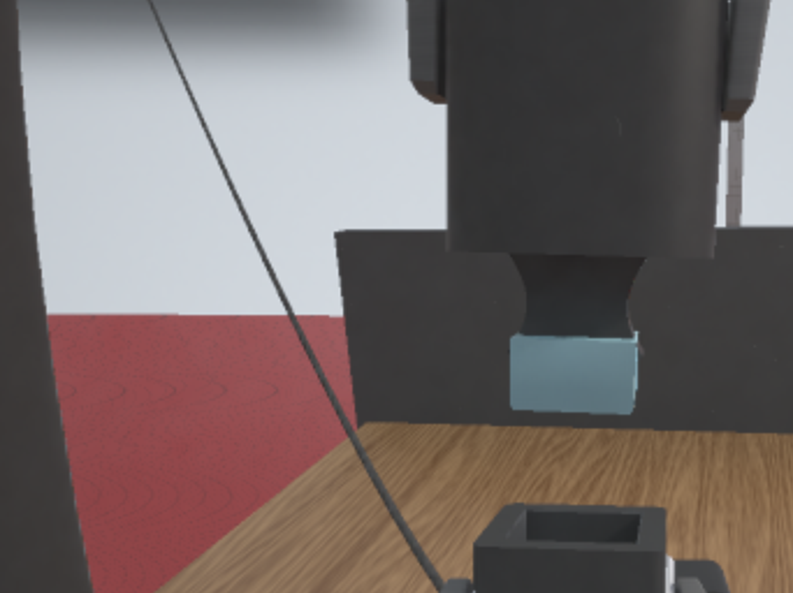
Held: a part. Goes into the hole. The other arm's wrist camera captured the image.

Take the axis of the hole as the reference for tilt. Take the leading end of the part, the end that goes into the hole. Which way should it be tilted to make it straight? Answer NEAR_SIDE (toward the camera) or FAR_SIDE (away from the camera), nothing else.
NEAR_SIDE

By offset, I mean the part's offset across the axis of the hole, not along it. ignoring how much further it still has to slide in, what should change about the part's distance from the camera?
make it farther

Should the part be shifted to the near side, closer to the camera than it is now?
No
